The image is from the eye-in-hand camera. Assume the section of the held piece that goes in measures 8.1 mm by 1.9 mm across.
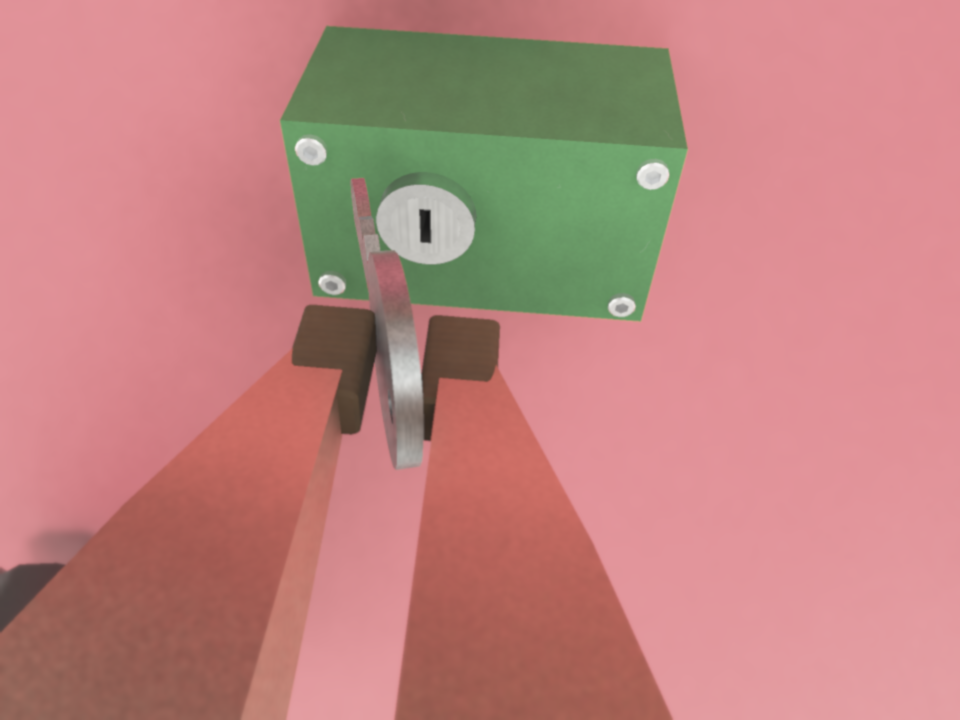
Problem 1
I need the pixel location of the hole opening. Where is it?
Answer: (425, 226)
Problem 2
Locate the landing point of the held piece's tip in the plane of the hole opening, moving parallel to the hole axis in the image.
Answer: (381, 112)
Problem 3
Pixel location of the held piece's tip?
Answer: (356, 187)
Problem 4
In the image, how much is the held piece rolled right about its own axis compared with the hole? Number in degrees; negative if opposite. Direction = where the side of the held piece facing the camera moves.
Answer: 2
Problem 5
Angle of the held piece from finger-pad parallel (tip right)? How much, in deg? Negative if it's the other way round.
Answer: -16
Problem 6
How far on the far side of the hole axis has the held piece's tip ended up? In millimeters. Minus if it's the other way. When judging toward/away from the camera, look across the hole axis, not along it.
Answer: -22.1
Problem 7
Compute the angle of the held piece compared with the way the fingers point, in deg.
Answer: 16°
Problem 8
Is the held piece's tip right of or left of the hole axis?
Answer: left
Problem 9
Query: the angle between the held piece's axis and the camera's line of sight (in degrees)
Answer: 31°
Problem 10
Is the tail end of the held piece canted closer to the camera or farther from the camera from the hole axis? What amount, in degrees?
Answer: closer, 9°
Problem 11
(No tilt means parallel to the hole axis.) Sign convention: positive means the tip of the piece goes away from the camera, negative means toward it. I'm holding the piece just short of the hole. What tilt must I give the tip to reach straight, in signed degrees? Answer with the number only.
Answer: -9
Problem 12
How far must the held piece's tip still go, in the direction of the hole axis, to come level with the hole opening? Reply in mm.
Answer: 22.8 mm
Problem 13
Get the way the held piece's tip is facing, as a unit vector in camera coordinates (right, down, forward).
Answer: [-0.23, -0.68, 0.70]
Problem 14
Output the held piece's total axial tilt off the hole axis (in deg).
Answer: 18°
